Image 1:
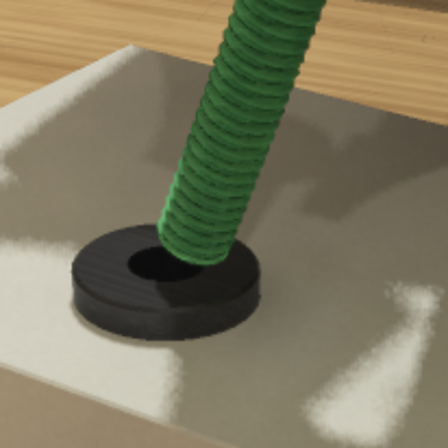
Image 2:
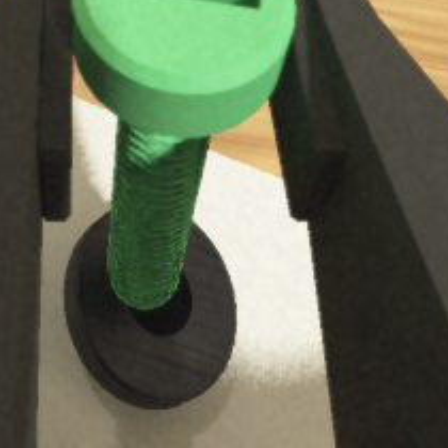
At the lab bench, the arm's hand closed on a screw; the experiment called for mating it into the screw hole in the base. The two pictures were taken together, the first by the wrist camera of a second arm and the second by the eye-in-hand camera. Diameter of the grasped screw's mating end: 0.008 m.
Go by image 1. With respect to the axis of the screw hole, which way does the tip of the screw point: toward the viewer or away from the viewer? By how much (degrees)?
away, 11°

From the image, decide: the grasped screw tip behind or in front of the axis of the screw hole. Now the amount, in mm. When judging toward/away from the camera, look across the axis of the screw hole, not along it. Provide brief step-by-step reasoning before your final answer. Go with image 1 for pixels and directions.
Image 1: tip at (192, 241), screw hole at (166, 263)
Image 2: tip at (143, 270), screw hole at (158, 293)
Let g be the gap along the axis, d the offset away from image 1's camera, and s the offset to the right in image 1
s ≈ 2.8 mm
In image 1 it looks 2.2 mm out along the axis: 0.89 g + 0.45 d = 2.2
In image 2 it looks -2.7 mm across the axis (down is positive): 0.99 d - 0.15 s = -2.7
Solving: g = 3.6 mm, d = -2.3 mm
Final answer: in front, 2.3 mm
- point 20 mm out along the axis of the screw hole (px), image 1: (159, 77)
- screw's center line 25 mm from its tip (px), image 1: (269, 30)
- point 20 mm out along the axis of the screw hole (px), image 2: (245, 235)
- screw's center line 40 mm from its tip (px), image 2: (171, 71)
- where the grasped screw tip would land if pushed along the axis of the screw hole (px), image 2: (130, 280)
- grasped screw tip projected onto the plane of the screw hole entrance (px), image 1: (193, 273)

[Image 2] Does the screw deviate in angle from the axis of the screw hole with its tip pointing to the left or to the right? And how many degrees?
right, 20°

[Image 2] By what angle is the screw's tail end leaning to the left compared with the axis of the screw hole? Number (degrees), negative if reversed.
20
